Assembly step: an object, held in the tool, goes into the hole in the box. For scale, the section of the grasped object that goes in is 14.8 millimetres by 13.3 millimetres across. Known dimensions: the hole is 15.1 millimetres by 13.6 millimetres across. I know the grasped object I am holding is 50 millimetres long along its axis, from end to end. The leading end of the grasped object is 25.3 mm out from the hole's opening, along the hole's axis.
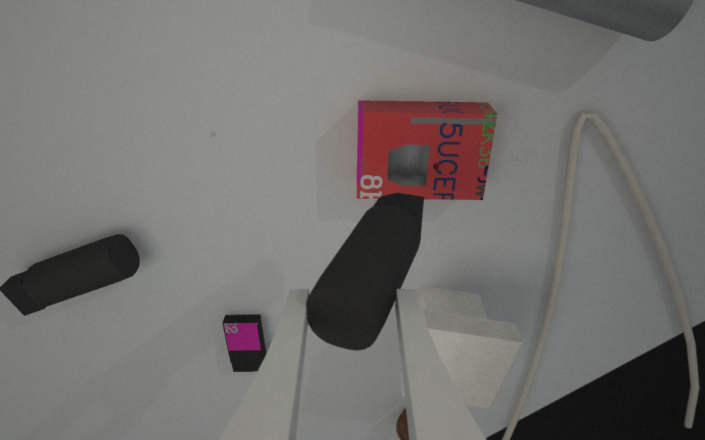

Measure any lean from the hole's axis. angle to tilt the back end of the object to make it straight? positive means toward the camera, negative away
-5°
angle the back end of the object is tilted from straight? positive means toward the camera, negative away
+5°
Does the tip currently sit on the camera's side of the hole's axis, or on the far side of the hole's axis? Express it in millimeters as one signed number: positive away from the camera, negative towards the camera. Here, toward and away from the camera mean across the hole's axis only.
+3.7
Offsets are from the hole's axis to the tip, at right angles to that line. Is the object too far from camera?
Yes
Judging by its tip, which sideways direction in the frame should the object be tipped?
Left
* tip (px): (400, 214)
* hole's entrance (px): (407, 165)
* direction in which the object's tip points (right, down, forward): [0.34, -0.47, 0.81]
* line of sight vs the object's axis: 32°
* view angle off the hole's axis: 25°
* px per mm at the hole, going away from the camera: 2.7
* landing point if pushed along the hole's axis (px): (394, 178)
